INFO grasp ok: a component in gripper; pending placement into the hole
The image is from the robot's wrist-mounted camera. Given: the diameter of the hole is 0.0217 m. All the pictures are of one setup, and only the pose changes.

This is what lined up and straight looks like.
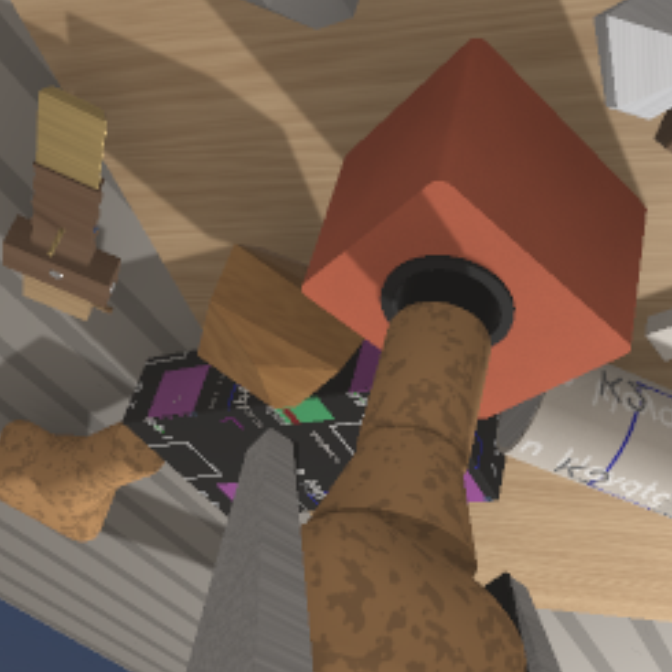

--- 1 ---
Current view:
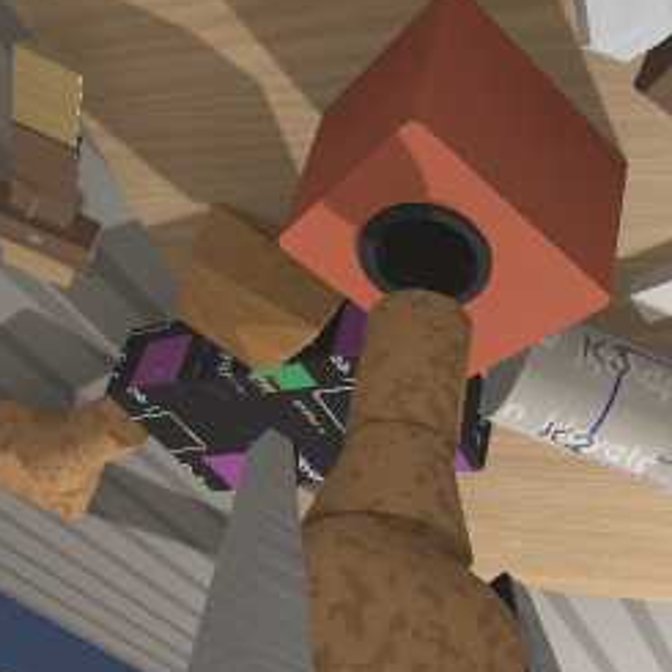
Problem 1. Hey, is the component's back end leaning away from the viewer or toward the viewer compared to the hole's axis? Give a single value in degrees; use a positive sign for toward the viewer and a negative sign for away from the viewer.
-2
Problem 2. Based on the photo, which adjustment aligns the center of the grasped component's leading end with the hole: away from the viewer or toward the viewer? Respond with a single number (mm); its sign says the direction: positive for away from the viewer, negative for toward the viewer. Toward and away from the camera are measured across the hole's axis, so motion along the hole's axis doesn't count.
-2.2
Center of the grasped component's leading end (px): (420, 323)
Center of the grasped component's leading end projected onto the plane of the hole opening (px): (433, 272)
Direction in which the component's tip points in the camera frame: [0.15, -0.91, 0.38]

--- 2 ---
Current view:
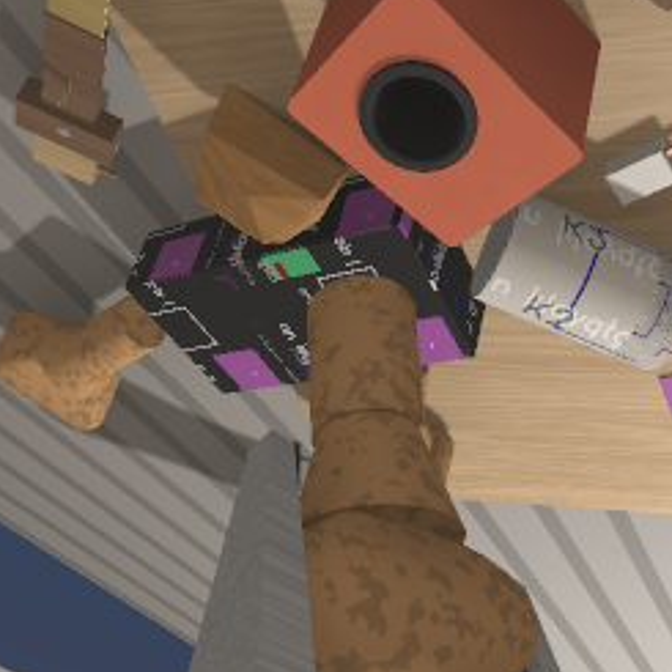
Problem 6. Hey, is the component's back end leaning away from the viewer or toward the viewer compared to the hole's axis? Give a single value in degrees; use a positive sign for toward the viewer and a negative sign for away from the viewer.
-1
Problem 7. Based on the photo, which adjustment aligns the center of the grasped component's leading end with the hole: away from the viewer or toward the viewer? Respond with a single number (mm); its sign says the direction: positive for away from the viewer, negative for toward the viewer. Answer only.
3.8
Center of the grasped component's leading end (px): (360, 309)
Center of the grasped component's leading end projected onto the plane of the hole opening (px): (419, 107)
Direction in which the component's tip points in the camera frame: [-0.06, -0.93, 0.37]

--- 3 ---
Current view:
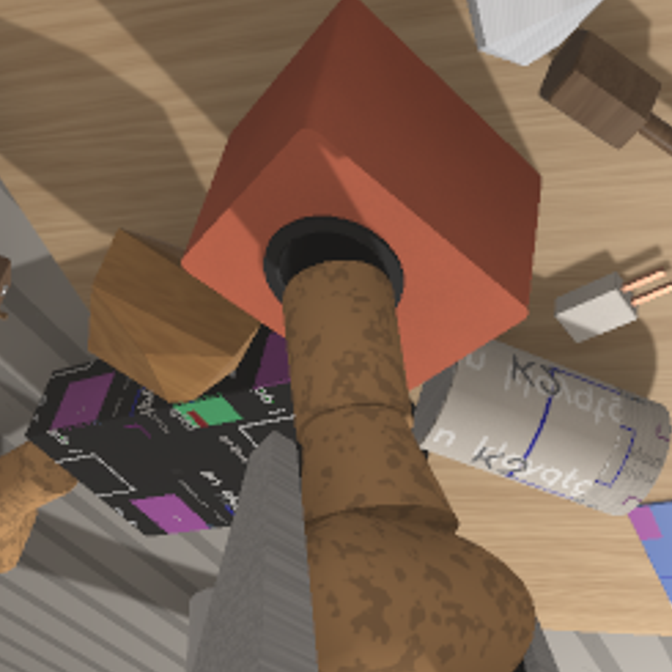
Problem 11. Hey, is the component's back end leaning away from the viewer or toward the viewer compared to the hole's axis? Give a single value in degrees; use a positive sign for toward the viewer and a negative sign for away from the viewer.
-8
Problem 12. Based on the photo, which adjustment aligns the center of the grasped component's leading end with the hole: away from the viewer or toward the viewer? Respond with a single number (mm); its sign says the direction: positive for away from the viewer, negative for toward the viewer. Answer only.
1.3
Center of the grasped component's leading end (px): (337, 293)
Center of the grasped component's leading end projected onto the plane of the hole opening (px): (341, 276)
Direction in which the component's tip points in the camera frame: [-0.12, -0.95, 0.30]

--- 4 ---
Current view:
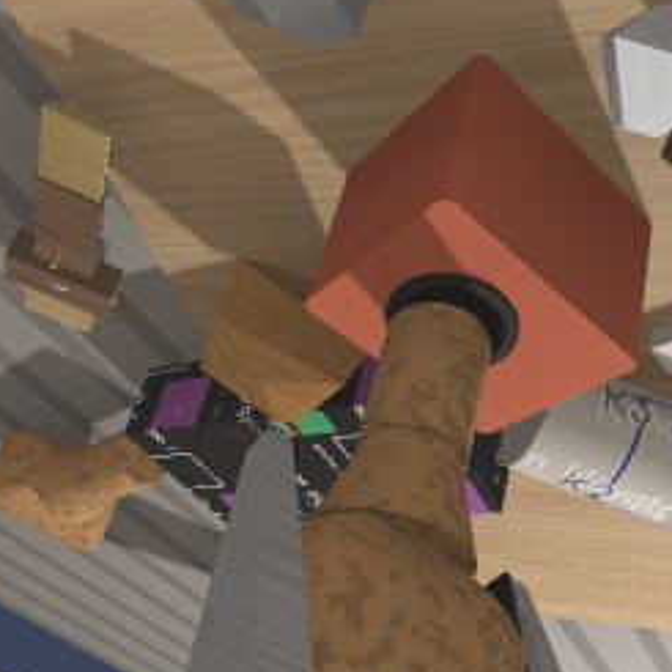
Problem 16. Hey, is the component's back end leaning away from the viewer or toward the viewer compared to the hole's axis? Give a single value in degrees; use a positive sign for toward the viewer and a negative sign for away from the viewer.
0
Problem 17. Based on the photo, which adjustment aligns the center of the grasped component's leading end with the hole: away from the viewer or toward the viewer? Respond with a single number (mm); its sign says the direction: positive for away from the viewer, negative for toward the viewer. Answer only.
0.6
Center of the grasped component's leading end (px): (439, 337)
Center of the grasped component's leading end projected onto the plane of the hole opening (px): (442, 323)
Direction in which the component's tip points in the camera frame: [0.22, -0.88, 0.43]

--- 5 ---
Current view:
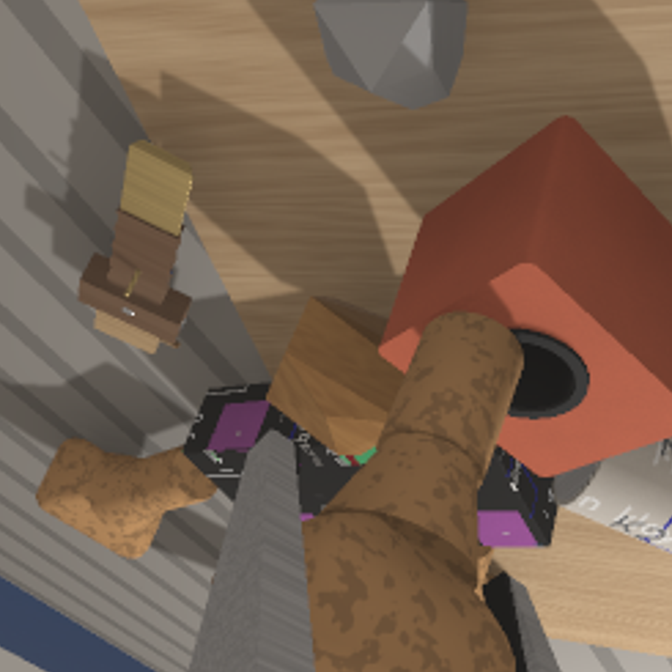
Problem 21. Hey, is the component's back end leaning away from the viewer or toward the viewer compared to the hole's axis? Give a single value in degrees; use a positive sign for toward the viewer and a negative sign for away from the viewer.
0
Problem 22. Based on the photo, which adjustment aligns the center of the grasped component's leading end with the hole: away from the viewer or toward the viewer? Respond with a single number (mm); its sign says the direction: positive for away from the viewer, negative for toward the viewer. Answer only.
7.2
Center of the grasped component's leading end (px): (473, 347)
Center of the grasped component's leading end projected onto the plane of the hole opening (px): (474, 344)
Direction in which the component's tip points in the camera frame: [0.34, -0.85, 0.40]

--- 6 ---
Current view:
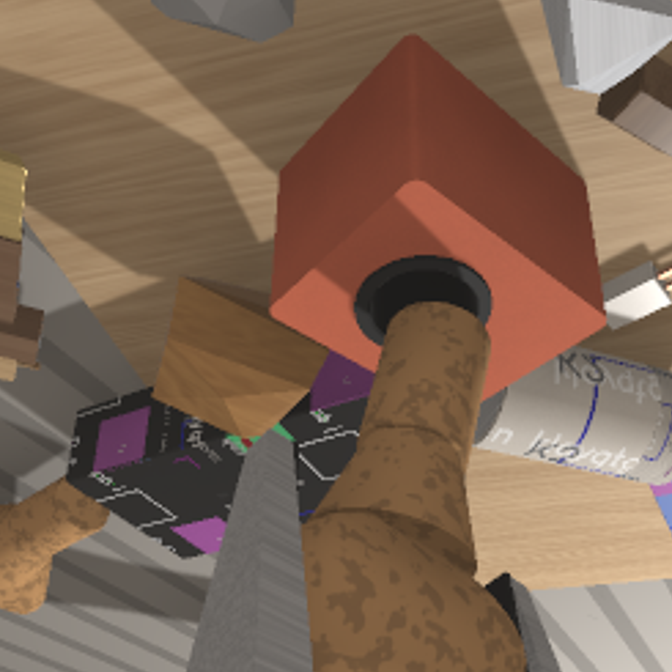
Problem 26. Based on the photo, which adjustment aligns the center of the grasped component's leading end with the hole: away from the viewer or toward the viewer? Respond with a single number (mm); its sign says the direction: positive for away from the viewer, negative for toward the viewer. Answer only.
-2.5
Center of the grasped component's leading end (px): (439, 337)
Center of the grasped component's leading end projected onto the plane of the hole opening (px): (439, 318)
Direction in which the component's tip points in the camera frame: [0.22, -0.88, 0.42]

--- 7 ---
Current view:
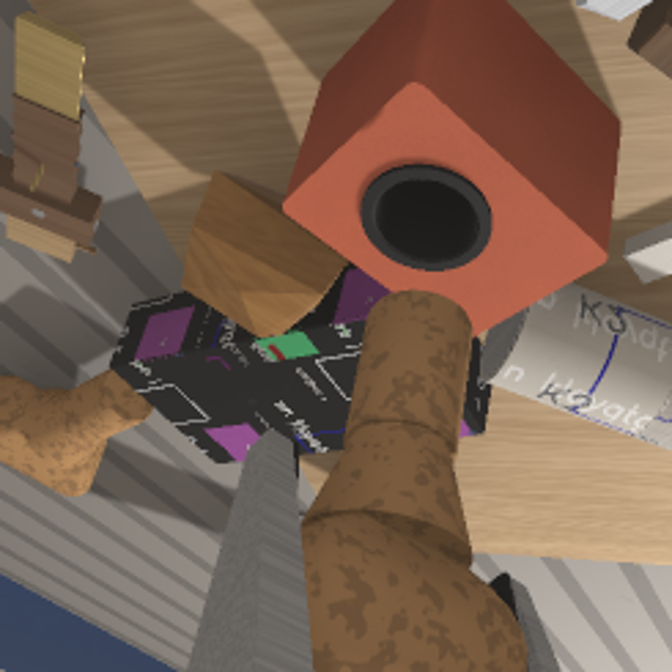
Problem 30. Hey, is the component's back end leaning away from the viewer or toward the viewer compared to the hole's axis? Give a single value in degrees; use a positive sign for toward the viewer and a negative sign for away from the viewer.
-1
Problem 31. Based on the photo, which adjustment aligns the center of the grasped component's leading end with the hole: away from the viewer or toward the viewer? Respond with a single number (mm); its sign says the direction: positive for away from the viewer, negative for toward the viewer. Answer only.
-2.2
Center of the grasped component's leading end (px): (420, 324)
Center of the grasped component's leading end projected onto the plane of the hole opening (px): (439, 234)
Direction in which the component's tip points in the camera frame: [0.15, -0.91, 0.39]
